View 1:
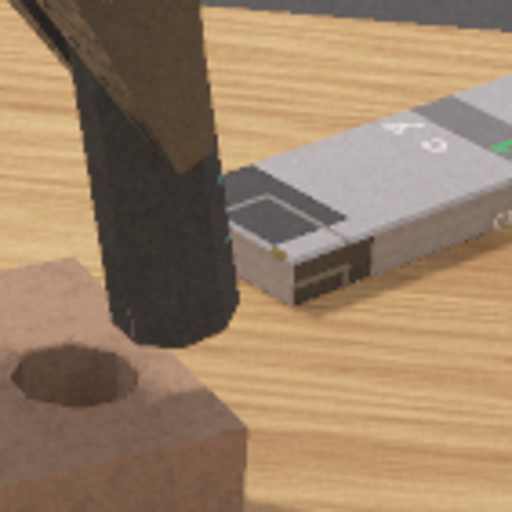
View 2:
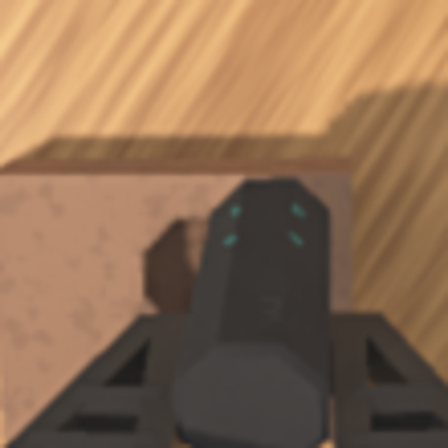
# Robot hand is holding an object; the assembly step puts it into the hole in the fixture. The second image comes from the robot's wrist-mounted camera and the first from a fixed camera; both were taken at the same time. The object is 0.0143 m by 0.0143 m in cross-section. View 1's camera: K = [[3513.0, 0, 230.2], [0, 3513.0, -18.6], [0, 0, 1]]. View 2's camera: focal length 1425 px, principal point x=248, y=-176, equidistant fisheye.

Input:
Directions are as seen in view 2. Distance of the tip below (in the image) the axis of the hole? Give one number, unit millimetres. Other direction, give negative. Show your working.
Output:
Tip at x=271, y=229, hole at x=201, y=274
Gap along the axis ≈ 10.9 mm
Pushed straight in, it lands at x=275, y=212
Its miss has a component of 63.5 px toward the top of the picture
Scale that way ≈ 7.51 px/mm
Offset = 63.5 / 7.51 = 8.5 mm
Final answer: -8.5
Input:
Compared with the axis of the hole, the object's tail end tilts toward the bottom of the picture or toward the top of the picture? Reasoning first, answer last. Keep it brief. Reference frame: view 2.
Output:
Tip at x=271, y=229
30 mm back along its center line: x=259, y=342
If it were straight, that would be at x=259, y=290
The difference has a component of 53.0 px toward the bottom of the picture
At about 9.46 px/mm, that's 53.0 / 9.46 = 5.6 mm
Its tail end leans asin(5.6 / 30) = 11° that way, so its tip points toward the top of the picture
Final answer: Down
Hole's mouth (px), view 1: x=75, y=374
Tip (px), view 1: x=176, y=317
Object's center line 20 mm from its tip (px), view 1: x=155, y=174
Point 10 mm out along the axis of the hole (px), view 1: x=77, y=301
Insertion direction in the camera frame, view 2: [0.06, 0.08, 1.00]
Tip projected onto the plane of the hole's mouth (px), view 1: x=172, y=397
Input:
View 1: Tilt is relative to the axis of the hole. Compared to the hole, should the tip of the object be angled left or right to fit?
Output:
Left.
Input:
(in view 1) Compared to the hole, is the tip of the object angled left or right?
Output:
Right.
